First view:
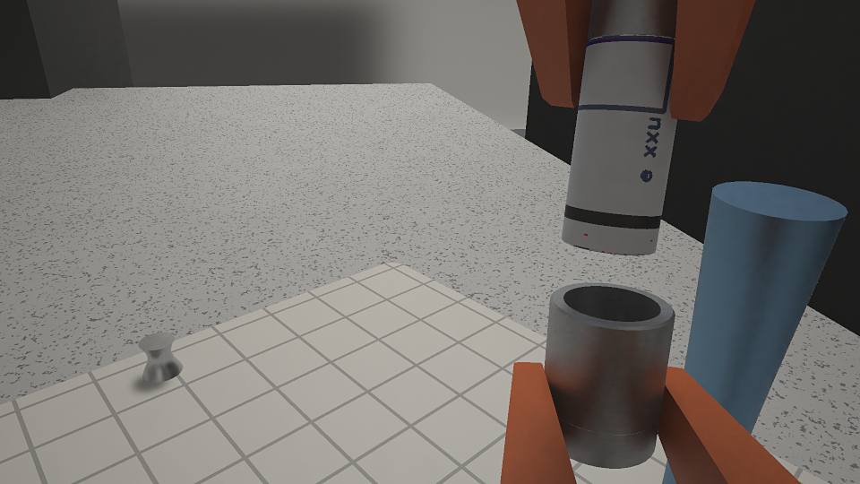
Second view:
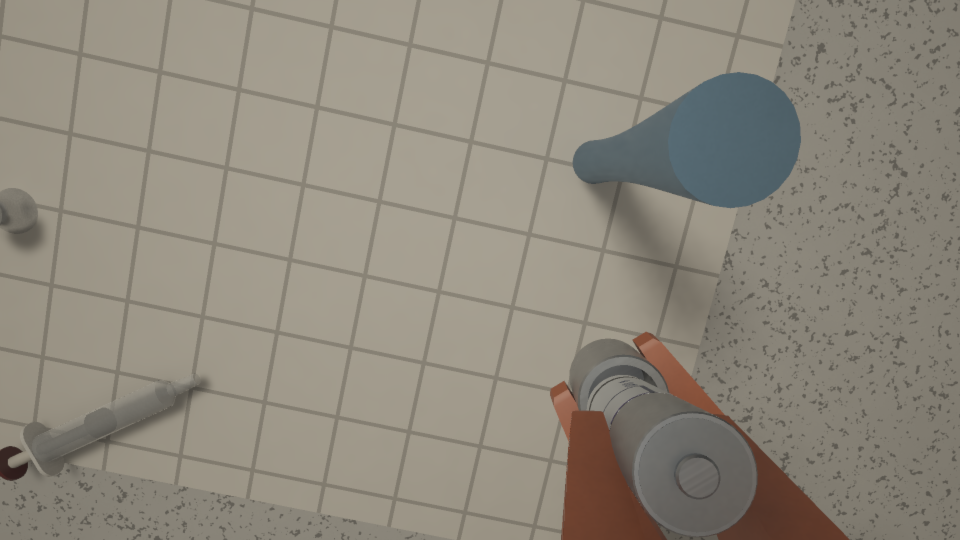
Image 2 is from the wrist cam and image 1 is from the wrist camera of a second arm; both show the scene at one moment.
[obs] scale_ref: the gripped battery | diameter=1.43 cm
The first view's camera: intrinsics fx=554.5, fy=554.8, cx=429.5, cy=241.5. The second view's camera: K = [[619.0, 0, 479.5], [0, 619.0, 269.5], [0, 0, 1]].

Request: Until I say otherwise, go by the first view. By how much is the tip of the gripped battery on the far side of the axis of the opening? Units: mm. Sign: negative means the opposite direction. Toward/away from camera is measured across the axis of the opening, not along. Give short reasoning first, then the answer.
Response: The first view: tip at (607, 246), opening at (611, 302)
The second view: tip at (623, 411), opening at (623, 400)
Let g be the gap along the axis, d the offset away from the first view's camera, and s the offset to the right in the first view
s ≈ -1.6 mm
In the first view it looks 8.6 mm out along the axis: 0.93 g + 0.36 d = 8.6
In the second view it looks 1.7 mm out along the axis: 0.28 g - 0.91 d + 0.31 s = 1.7
Solving: g = 9.1 mm, d = 0.4 mm
So: 0.4
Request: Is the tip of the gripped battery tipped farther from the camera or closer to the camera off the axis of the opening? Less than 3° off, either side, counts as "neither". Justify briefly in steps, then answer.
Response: If it were straight, the gripped battery would be seen about 75° from end-on
It's seen about 81° from end-on
Its tail end leans 81 - 75 = 6° farther from the camera, so its tip points closer to the camera
So: Closer
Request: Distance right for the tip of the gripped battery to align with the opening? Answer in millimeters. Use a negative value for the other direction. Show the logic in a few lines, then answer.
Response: Tip at (607, 246), opening at (611, 302)
Gap along the axis ≈ 9.1 mm
Pushed straight in, it lands at (601, 300)
Its miss has a component of 10.2 px left
Scale that way ≈ 6.51 px/mm
Offset = 10.2 / 6.51 = 1.6 mm
So: 1.6
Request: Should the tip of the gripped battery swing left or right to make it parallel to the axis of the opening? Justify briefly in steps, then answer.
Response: Tip at (607, 246)
30 mm back along its center line: (636, 48)
If it were straight, that would be at (629, 45)
The difference has a component of 7.1 px right
At about 7.28 px/mm, that's 7.1 / 7.28 = 1.0 mm
Its tail end leans asin(1.0 / 30) = 2° that way, so its tip points left
So: Right
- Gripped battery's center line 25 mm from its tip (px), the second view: (650, 434)
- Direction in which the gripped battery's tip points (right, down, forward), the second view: [0.06, 0.08, 0.99]
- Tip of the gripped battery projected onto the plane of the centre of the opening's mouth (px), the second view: (616, 400)
